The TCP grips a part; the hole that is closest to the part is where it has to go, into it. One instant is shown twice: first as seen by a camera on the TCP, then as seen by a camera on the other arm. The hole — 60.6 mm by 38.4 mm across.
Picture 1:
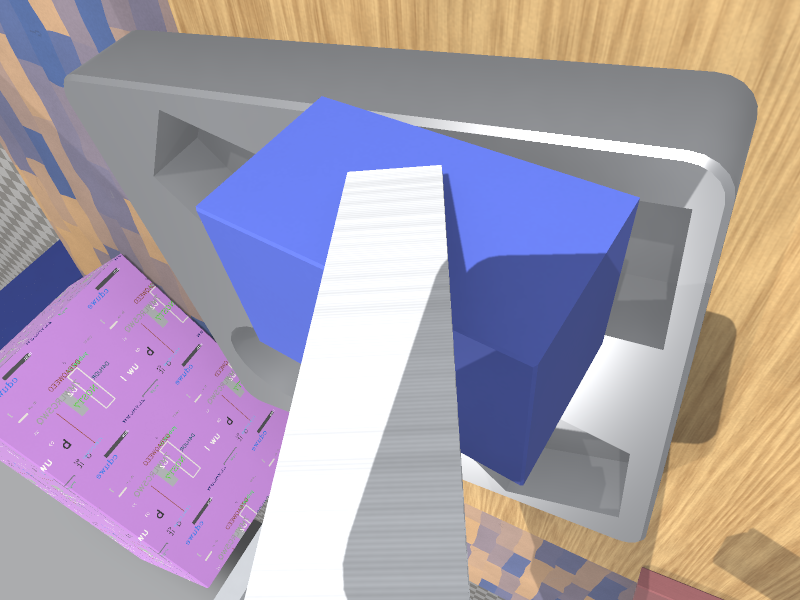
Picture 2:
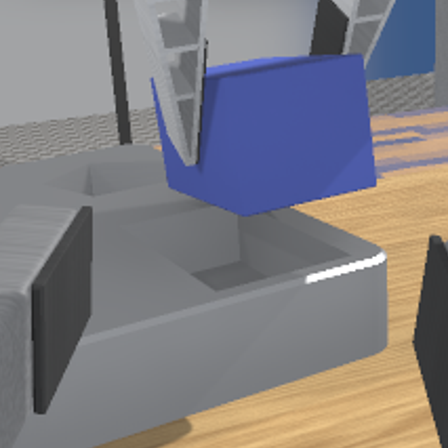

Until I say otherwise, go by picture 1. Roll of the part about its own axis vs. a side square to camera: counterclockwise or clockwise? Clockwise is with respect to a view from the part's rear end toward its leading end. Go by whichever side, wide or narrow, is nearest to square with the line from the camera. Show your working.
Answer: Across its leading end, its midline runs from (342, 174) to (617, 277)
Square to the camera, that would run from (344, 123) to (587, 318)
So it's rolled about 28° counterclockwise
Answer: counterclockwise

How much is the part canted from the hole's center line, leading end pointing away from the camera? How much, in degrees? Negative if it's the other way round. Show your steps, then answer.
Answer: Leading end at (465, 220)
10 mm back along its center line: (438, 255)
If it were straight, that would be at (443, 255)
The difference has a component of 2.5 px farther from the camera
At about 3.49 px/mm, that's 2.5 / 3.49 = 0.7 mm
Its rear end leans asin(0.7 / 10) = 4° that way, so its leading end points closer to the camera
Answer: -4

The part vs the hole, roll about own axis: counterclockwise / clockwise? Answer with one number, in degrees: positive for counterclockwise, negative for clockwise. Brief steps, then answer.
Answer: Across its leading end, its midline runs from (342, 174) to (617, 277)
Matched to the hole, that would run from (345, 185) to (619, 265)
So it's rolled about 6° clockwise
Answer: -6

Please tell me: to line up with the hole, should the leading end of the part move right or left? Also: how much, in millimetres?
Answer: right, 13.3 mm

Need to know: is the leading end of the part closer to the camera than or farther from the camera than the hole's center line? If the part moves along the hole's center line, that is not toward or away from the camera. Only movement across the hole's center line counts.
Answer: closer

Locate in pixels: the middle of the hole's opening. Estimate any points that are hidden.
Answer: (523, 255)

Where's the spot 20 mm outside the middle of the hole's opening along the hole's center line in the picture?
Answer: (487, 324)

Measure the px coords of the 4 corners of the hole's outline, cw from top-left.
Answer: (381, 159), (692, 209), (663, 350), (411, 285)

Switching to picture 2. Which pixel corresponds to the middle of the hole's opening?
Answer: (227, 239)

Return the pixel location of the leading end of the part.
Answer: (263, 187)

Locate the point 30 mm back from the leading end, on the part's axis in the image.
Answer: (248, 80)

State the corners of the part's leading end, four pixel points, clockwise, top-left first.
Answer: (170, 188), (278, 165), (374, 186), (244, 217)

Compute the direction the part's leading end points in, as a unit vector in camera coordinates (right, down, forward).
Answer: [0.15, 0.96, 0.24]

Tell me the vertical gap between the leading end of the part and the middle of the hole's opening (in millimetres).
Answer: 9.9 mm

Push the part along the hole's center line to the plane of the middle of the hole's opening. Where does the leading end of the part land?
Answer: (265, 221)

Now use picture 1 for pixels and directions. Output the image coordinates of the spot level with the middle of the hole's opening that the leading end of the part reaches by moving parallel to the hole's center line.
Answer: (486, 188)

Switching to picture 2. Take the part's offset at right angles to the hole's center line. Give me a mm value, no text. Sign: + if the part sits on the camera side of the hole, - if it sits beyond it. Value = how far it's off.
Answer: -13.9

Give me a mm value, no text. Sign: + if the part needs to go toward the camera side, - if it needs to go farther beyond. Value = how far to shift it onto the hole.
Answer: 13.9
